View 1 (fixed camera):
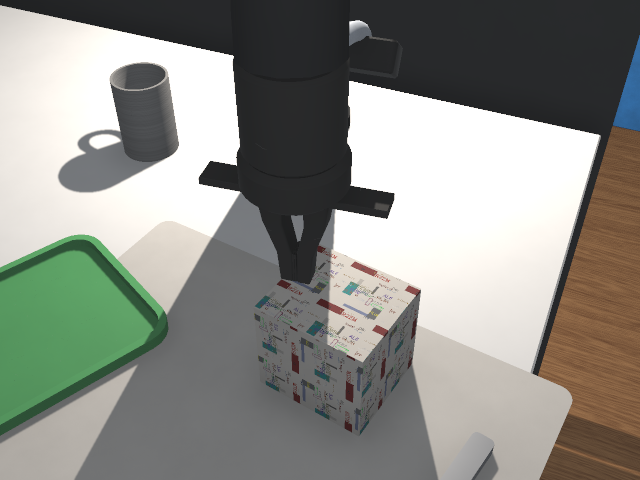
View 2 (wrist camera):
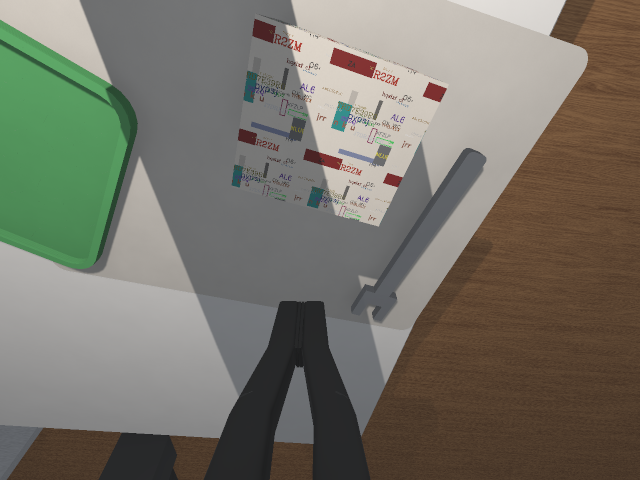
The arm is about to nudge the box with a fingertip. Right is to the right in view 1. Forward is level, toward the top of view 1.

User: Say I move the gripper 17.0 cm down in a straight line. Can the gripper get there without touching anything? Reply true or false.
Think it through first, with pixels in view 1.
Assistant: Path of the gripper's tip: [298, 274] to [302, 418]
Height above the table: 17.5 cm to 0.5 cm
After 12.8 cm, a finger hits the box at [328, 344].
Answer: false
